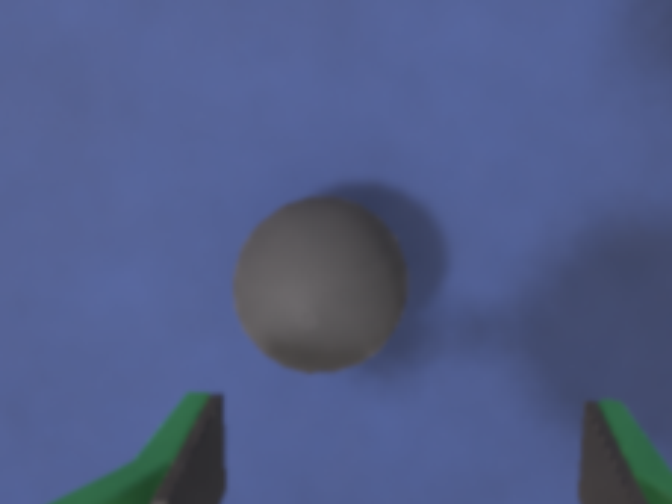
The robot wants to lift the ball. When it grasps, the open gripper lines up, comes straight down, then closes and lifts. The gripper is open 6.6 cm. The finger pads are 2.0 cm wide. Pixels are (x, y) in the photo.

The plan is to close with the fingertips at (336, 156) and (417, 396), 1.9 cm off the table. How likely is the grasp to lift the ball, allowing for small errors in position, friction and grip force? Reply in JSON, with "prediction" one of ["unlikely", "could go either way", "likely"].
{"prediction": "likely"}
